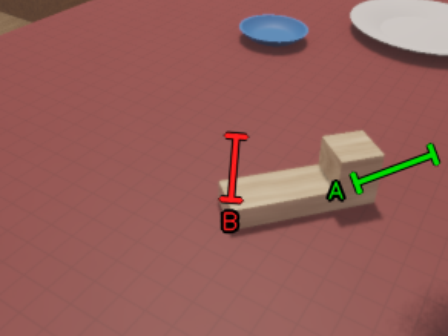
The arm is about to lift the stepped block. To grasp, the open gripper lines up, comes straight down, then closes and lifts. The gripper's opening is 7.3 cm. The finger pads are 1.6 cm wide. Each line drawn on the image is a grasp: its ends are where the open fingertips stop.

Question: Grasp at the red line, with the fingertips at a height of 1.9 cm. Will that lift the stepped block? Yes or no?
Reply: No
